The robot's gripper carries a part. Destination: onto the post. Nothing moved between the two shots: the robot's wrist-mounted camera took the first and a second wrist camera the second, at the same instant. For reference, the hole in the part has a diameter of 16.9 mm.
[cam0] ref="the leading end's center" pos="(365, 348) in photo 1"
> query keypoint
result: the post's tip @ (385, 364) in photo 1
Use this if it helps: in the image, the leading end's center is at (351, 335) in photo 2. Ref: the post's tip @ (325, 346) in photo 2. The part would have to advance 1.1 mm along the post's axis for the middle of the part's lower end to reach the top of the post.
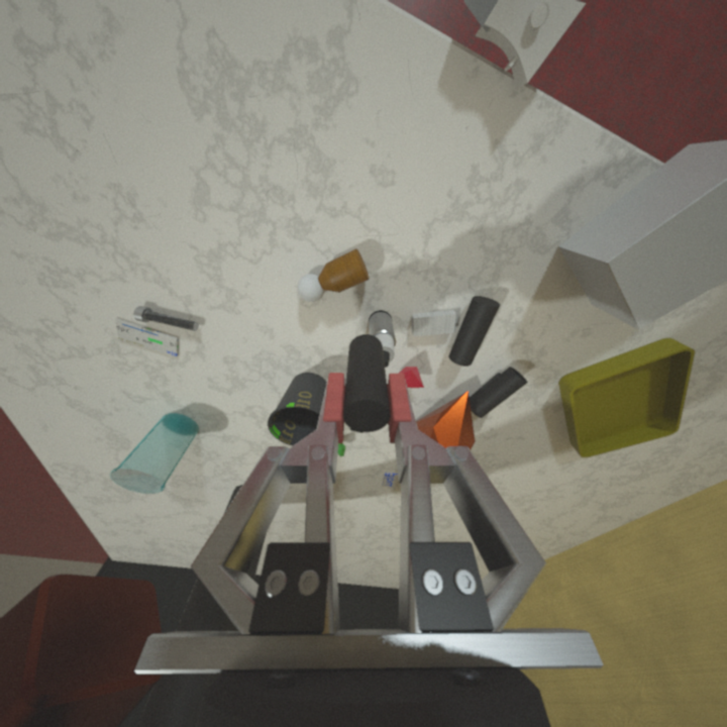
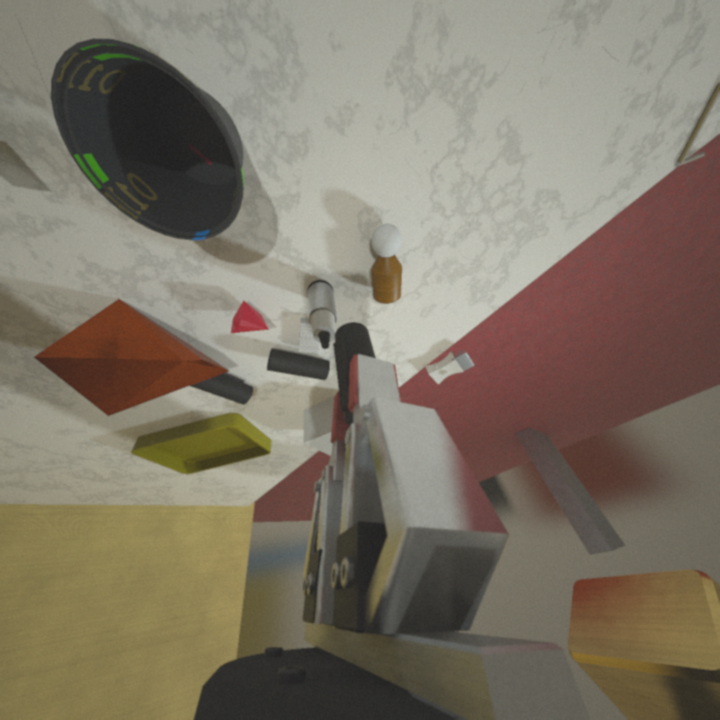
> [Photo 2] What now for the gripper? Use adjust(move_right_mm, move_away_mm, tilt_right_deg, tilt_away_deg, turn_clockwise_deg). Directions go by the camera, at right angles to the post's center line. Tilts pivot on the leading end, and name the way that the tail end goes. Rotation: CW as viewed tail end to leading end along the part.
adjust(-16.5, 7.0, 0, 0, 0)
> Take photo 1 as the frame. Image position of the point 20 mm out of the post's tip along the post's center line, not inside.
(387, 385)
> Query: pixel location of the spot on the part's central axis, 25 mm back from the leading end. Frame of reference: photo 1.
(366, 374)
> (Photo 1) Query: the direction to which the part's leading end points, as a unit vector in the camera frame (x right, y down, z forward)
[0.00, -0.59, 0.81]
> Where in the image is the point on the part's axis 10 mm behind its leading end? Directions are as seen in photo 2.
(354, 347)
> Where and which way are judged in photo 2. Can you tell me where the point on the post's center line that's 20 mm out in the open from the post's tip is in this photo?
(327, 371)
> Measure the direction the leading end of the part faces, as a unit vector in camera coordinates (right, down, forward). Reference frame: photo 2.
[-0.16, -0.73, 0.67]
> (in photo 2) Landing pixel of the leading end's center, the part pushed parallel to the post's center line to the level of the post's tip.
(351, 334)
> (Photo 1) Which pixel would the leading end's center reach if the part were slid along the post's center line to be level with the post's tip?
(365, 347)
